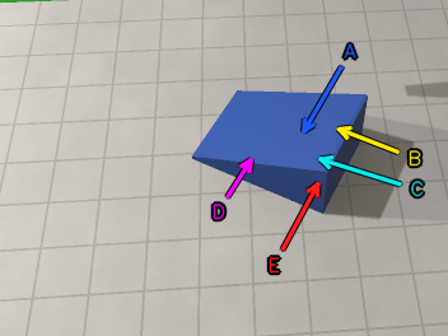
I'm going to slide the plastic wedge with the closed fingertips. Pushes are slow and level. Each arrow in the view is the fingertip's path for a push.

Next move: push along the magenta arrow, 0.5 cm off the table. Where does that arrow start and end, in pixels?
From [227, 196] to [250, 160]

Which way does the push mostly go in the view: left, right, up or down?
up

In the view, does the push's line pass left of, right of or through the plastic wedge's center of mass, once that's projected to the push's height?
Left of it

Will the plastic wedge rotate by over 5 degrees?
Yes.
